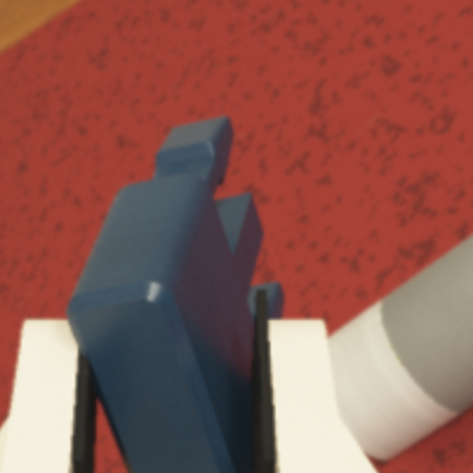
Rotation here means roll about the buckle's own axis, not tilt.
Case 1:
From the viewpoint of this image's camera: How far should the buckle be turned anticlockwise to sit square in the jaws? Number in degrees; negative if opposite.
-17.4
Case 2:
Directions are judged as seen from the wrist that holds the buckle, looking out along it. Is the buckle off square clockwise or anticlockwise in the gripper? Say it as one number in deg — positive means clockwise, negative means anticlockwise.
-17.4
